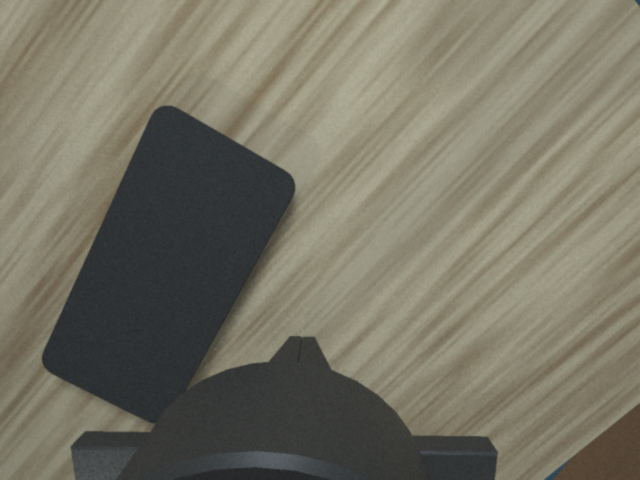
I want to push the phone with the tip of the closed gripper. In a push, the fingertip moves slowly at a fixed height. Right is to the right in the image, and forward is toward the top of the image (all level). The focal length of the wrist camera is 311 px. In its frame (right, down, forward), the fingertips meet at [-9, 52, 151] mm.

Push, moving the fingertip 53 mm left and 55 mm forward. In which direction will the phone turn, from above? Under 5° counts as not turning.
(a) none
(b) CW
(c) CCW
c

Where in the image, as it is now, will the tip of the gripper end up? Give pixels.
[185, 234]

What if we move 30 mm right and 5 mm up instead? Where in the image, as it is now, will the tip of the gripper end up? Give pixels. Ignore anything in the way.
[365, 352]
